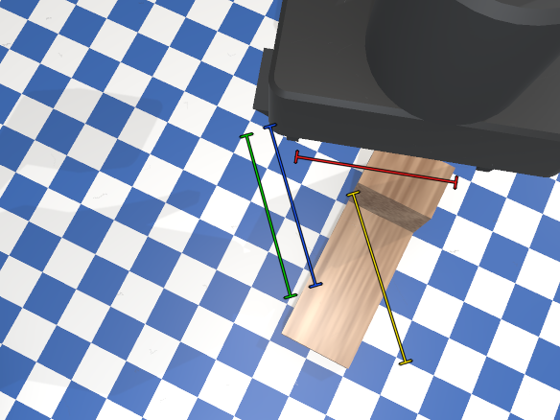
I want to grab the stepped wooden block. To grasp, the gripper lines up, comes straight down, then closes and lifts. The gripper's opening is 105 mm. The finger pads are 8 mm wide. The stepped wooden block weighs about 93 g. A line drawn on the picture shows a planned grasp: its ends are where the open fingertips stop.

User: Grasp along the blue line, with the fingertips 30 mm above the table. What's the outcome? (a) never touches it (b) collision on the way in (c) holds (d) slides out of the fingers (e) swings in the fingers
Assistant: a
